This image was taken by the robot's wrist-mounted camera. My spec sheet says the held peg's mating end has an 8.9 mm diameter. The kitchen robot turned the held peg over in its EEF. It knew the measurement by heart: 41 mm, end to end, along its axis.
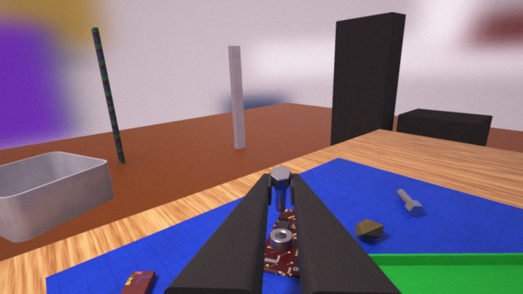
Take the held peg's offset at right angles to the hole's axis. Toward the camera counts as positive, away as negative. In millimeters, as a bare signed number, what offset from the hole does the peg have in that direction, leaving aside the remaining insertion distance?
3.3
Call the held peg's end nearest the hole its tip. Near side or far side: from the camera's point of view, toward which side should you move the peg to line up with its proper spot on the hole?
Far side
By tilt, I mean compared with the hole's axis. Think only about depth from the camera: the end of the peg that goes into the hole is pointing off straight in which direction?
Away from the camera
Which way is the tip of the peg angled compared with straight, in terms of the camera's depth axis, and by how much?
Away from the camera, 23°
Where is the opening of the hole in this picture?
[281, 234]
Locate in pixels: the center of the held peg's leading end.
[280, 207]
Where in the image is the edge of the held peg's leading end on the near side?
[280, 212]
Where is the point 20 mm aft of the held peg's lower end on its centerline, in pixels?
[280, 191]
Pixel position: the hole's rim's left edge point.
[275, 234]
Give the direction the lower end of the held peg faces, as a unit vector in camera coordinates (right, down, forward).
[0.04, 0.76, 0.65]
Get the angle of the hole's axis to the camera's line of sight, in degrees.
54
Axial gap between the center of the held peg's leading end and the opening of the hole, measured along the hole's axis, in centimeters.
2.79 cm
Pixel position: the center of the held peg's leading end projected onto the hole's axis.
[280, 205]
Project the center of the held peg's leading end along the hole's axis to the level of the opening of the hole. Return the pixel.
[281, 237]
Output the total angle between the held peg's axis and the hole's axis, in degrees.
23
